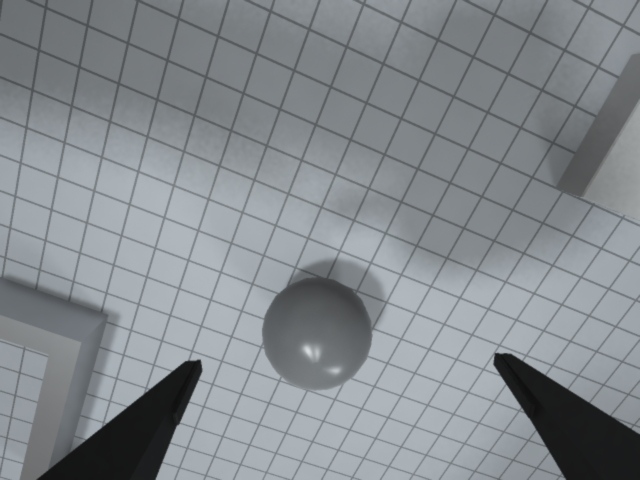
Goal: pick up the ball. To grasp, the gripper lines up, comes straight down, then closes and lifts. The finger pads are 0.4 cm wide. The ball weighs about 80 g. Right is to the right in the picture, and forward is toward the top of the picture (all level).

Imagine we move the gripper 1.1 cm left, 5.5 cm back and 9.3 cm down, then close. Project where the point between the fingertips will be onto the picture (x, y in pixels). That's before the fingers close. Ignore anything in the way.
[315, 340]

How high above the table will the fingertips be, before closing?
3.8 cm

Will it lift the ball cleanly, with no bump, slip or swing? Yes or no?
Yes

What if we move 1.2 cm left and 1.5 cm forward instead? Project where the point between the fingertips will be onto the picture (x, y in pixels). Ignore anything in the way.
[305, 317]

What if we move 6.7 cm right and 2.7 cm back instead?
[557, 432]

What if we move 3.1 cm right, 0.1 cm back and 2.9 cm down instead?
[427, 314]

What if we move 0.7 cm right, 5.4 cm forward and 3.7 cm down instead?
[363, 160]

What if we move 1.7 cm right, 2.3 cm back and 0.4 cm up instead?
[402, 432]

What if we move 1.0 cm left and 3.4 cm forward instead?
[311, 255]
